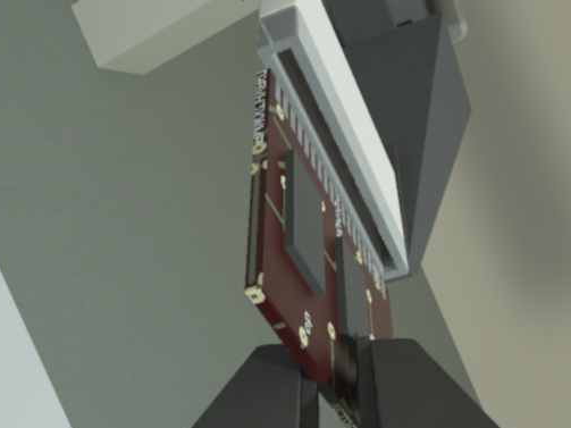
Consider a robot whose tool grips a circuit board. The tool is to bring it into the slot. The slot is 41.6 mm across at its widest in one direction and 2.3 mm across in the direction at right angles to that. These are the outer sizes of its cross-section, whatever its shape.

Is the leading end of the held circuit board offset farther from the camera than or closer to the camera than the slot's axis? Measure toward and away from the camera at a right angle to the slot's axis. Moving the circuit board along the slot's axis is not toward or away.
Closer
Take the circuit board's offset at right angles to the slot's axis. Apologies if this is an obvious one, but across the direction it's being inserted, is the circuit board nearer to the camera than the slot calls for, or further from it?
nearer
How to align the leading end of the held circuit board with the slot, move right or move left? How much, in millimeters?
1.7 mm right
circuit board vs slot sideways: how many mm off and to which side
1.7 mm, left
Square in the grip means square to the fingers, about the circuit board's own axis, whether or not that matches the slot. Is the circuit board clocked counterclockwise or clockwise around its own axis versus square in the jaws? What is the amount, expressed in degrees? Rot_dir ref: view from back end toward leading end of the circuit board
20° counterclockwise
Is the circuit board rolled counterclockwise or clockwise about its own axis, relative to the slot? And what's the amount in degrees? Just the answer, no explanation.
1° counterclockwise
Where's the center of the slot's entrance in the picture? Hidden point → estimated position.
[343, 177]
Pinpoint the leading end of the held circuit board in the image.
[332, 196]
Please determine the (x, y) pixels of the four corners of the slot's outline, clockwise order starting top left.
[272, 55], [290, 48], [397, 270], [383, 274]
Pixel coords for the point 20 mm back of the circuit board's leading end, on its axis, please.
[338, 316]
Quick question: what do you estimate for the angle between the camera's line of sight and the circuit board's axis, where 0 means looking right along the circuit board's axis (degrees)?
42
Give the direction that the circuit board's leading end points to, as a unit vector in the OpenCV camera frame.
[-0.03, -0.74, 0.67]
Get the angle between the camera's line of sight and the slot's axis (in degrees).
41
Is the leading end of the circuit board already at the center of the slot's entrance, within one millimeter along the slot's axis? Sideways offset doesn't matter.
No
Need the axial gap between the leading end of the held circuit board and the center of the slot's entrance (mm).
5.7
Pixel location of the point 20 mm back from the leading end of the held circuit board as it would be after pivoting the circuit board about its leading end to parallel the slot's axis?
[339, 316]
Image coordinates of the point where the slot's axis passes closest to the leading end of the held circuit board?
[346, 206]
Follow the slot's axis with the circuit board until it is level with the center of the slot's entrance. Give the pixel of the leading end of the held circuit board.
[330, 168]
